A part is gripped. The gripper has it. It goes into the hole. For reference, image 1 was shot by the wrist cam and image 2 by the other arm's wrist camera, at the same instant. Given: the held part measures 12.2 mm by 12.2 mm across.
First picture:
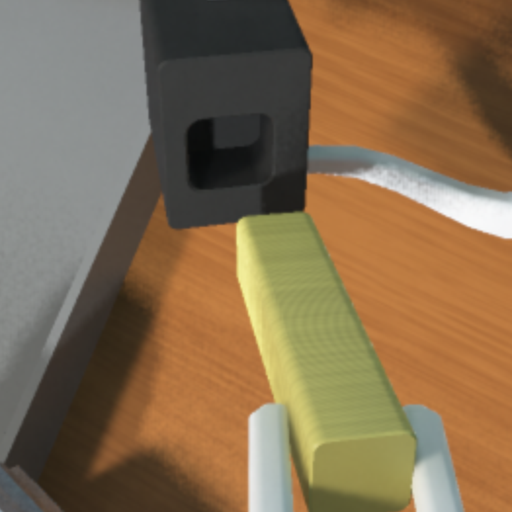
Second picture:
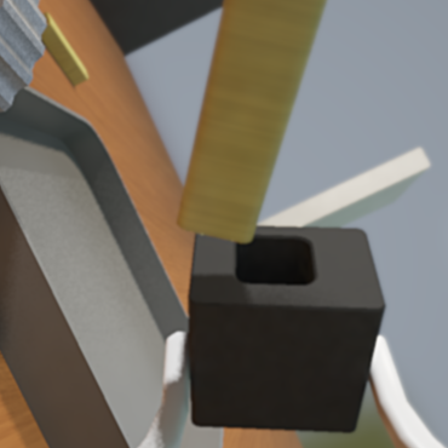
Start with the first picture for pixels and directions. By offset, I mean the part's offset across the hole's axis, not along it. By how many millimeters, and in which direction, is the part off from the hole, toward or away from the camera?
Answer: 11.2 mm away from the camera
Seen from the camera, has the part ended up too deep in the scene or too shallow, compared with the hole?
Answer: Too deep
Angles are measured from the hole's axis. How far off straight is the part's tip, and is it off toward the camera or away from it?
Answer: 12°, away from the camera
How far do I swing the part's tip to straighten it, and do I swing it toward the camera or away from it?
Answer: 12°, toward the camera
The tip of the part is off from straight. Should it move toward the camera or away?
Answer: toward
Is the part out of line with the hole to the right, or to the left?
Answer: right
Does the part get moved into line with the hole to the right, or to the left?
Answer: left
